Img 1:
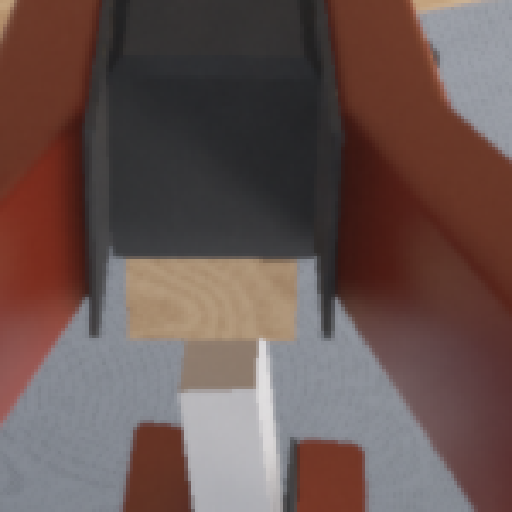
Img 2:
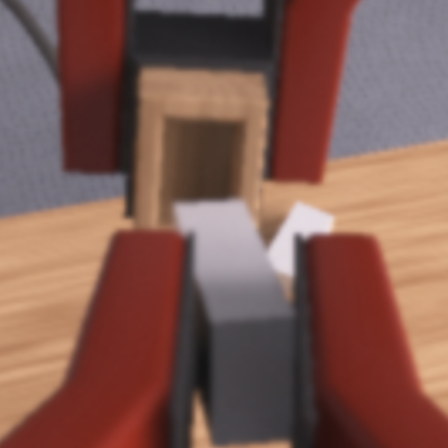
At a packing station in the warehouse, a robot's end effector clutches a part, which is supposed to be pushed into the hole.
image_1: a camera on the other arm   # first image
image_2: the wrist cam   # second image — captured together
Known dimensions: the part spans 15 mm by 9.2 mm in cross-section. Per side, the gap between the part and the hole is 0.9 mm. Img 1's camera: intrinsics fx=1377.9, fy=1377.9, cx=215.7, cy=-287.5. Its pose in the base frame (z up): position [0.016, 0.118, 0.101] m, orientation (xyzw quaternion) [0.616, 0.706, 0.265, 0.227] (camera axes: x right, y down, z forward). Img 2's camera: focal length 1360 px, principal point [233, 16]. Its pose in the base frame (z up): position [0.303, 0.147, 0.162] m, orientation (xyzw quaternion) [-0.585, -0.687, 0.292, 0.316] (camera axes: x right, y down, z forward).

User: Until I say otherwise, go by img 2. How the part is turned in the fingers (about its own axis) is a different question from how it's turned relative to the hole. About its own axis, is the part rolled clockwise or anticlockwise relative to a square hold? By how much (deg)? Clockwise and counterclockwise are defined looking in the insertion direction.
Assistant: 0.6° anticlockwise
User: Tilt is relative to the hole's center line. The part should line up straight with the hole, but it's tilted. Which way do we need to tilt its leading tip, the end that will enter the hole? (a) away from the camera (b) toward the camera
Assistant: b
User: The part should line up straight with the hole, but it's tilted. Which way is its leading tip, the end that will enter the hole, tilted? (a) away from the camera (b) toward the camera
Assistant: a
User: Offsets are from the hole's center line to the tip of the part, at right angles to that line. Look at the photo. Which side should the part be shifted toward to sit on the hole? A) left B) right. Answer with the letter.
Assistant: A
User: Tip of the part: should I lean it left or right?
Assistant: Right.
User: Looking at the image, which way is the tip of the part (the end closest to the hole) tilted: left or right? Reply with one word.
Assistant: left
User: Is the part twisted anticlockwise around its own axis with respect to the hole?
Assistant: Yes
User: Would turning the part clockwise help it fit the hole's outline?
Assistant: Yes.
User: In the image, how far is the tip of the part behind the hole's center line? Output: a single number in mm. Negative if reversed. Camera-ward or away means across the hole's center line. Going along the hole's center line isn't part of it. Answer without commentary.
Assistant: 4.2
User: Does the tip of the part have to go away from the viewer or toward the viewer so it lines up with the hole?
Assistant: Toward
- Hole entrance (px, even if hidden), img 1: [211, 264]
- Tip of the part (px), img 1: [221, 345]
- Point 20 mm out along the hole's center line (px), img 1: [210, 398]
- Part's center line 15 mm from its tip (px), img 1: [233, 448]
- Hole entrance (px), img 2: [198, 176]
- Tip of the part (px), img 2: [208, 255]
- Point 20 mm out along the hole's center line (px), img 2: [201, 241]
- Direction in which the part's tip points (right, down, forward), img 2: [-0.16, -0.23, 0.96]
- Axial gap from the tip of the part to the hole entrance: 16.0 mm
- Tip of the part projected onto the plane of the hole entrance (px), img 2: [205, 202]
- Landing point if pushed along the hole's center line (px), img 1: [222, 239]
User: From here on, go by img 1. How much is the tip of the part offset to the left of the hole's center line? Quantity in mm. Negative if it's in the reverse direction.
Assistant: -1.3
